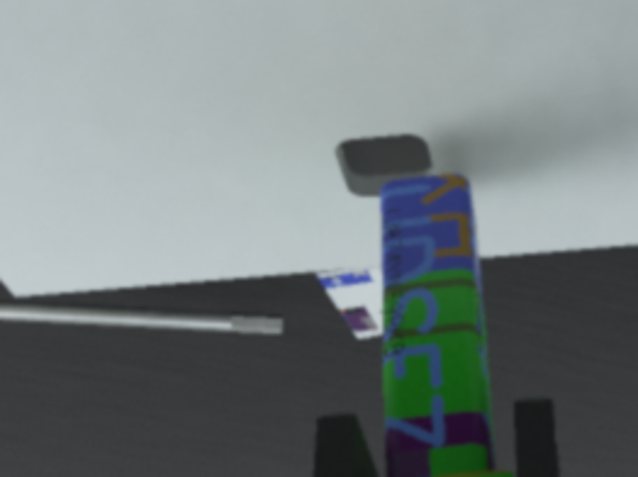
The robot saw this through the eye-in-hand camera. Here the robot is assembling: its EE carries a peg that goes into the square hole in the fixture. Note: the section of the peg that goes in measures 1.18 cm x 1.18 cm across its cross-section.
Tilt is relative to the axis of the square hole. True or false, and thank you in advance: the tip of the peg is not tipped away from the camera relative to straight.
False
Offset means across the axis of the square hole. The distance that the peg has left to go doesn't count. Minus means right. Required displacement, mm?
5.7 mm
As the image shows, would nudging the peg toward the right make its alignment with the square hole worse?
Yes
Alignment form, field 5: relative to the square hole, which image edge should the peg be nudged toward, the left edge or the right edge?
Left edge
